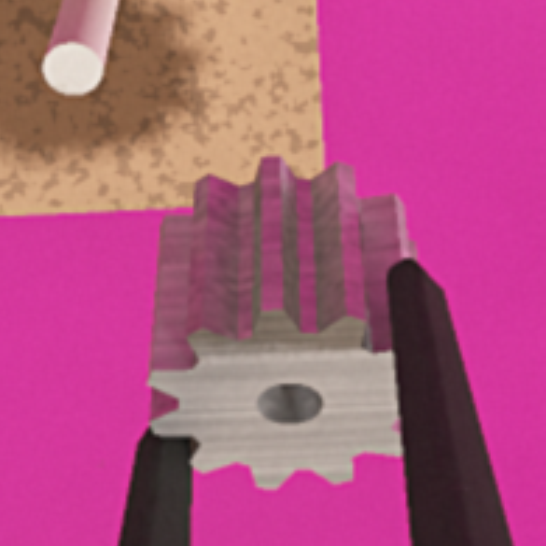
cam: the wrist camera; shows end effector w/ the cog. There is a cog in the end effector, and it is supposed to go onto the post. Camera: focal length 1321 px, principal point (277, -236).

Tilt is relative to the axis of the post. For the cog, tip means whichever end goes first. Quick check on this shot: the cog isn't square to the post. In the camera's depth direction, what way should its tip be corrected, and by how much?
Away from the camera, 11.1°
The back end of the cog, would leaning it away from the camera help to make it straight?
No
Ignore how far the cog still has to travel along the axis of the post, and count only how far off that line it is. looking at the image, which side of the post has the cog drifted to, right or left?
right
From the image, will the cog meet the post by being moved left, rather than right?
Yes
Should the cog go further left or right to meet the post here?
left
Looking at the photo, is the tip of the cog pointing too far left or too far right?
It's pointing too far left.
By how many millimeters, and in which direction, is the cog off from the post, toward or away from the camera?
14.4 mm away from the camera
